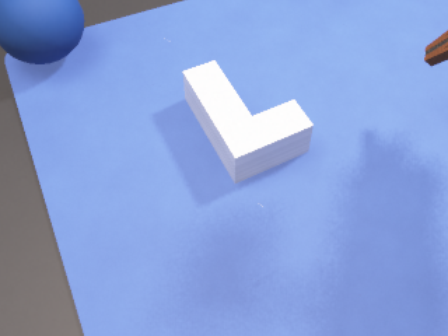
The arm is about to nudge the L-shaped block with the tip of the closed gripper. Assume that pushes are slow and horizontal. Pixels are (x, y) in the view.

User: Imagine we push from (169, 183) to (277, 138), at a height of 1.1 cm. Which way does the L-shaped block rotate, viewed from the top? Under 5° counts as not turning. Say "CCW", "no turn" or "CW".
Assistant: CCW
